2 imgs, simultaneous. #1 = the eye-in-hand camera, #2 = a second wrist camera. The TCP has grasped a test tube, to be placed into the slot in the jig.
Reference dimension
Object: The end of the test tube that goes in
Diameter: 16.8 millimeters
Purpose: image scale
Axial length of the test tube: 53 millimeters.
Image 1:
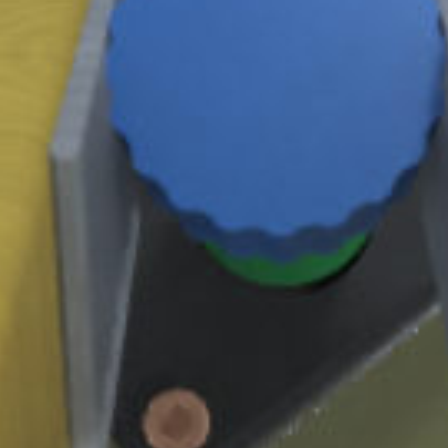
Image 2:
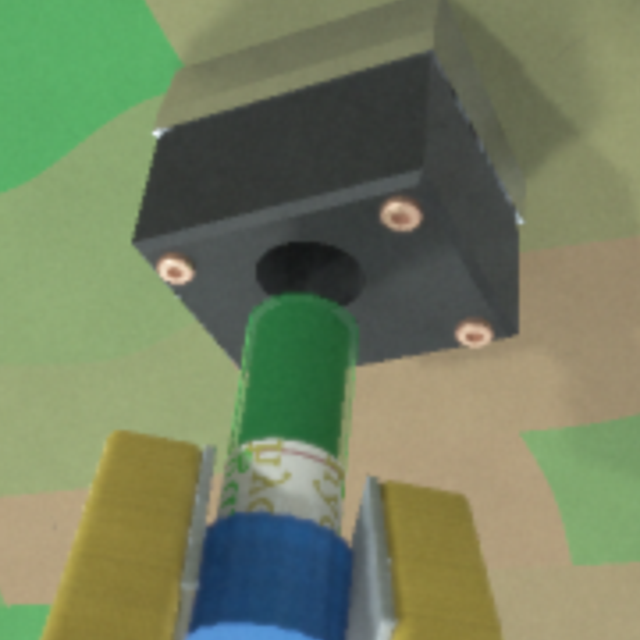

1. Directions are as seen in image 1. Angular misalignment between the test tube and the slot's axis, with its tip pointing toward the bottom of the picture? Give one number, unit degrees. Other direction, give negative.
0
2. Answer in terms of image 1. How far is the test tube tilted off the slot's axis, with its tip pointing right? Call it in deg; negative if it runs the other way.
0
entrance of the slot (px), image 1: (284, 202)
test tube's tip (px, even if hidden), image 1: (283, 189)
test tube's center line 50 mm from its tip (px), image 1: (276, 69)
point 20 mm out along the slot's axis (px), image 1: (282, 167)
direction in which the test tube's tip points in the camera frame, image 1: [-0.01, 0.30, 0.95]
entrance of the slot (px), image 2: (310, 277)
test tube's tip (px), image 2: (304, 323)
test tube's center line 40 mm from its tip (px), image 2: (273, 566)
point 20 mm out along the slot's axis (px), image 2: (296, 383)
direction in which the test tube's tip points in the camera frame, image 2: [0.11, -0.76, 0.64]
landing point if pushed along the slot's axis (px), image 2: (310, 276)
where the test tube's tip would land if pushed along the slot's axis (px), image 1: (284, 204)
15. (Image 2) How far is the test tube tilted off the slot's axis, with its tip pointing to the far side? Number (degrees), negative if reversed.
0
